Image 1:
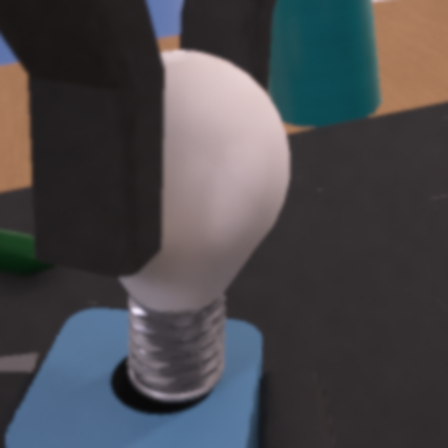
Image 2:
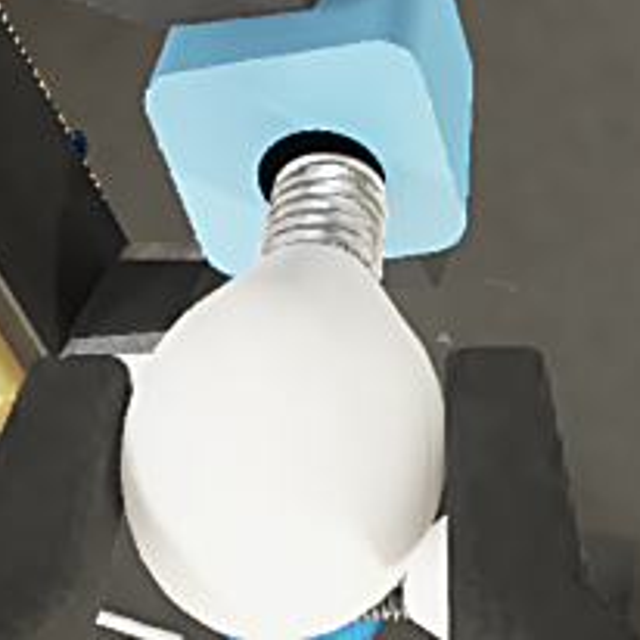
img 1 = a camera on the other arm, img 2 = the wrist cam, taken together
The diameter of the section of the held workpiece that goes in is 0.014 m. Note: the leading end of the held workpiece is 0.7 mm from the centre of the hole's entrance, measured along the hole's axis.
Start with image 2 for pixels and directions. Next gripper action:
Move the held workpiece 1.4 mm left and 1.3 mm closer to the camera. Then guide it straight in.
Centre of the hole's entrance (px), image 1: (163, 377)
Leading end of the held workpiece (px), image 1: (176, 370)
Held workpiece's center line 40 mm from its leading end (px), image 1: (178, 105)
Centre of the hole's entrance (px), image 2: (321, 180)
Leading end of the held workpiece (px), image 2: (330, 195)
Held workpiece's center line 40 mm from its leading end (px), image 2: (271, 528)
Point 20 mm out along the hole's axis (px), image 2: (294, 322)
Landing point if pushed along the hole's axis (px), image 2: (331, 191)
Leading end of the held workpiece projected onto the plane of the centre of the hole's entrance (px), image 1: (176, 375)
